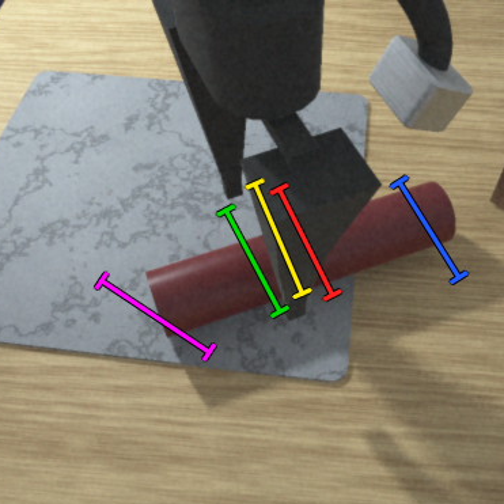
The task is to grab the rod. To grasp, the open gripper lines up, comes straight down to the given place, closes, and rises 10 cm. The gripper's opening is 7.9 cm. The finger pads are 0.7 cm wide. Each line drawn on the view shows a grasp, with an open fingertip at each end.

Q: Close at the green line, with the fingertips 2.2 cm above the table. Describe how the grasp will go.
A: It's held firmly, and lifts cleanly.
